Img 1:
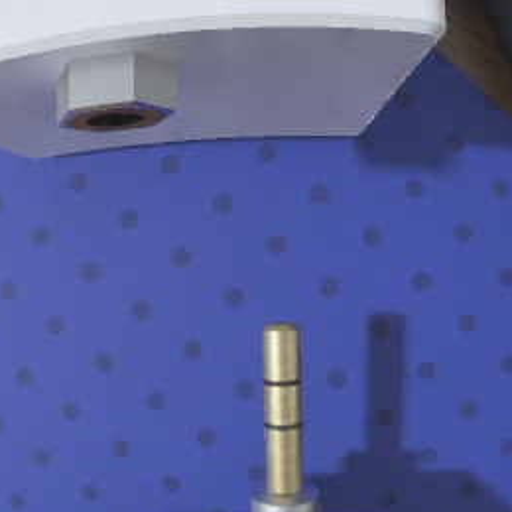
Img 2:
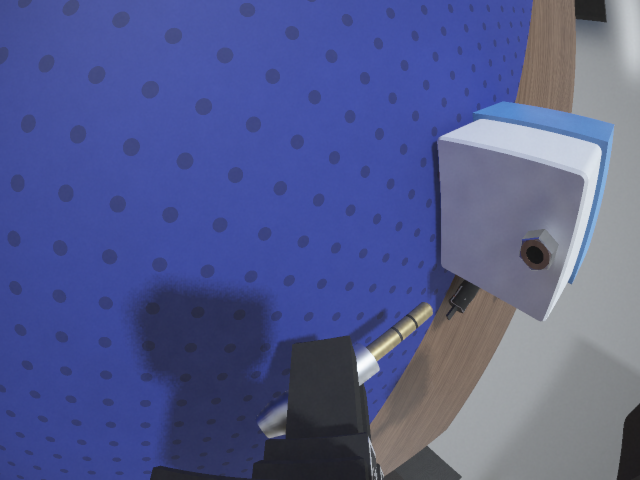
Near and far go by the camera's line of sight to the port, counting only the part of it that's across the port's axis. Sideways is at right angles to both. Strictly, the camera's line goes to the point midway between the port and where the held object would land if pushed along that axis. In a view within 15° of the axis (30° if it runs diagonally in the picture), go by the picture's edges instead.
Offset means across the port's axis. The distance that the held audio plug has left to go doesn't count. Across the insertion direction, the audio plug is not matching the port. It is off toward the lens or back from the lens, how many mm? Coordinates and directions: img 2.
Back from the lens, 28.7 mm.
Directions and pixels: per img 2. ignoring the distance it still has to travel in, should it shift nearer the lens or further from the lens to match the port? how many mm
nearer the lens, 28.7 mm
